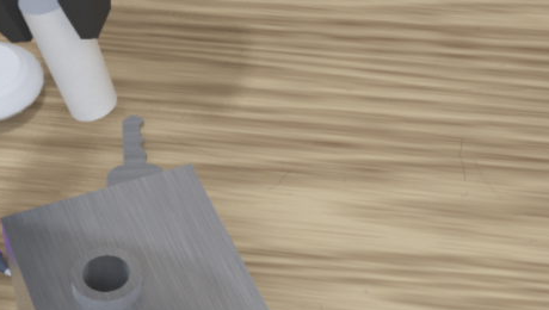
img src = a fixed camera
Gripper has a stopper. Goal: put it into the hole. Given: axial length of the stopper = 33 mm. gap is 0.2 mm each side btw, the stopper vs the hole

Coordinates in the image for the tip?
x=93, y=104
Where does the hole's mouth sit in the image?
x=106, y=273
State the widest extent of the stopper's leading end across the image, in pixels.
49 px
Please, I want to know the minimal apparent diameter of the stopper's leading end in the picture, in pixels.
30 px
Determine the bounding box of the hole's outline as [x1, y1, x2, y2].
[82, 255, 129, 292]
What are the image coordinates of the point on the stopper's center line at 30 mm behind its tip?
x=52, y=7
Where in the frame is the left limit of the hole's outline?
x=82, y=275
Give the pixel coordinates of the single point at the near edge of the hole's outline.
x=107, y=291
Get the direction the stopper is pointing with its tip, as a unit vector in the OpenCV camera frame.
[0.28, 0.64, 0.72]
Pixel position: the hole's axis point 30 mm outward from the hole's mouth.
x=98, y=201
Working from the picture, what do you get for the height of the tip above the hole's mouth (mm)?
65 mm
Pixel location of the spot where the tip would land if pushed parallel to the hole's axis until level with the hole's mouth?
x=110, y=273
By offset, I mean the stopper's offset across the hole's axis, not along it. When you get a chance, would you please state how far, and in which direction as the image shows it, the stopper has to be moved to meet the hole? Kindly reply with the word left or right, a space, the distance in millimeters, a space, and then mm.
left 1 mm
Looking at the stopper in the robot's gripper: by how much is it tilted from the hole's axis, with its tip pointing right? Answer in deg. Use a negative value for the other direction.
14
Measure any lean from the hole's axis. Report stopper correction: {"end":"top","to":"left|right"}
{"end":"top","to":"right"}
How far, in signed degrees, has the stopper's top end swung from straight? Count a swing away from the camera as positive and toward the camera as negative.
+4°
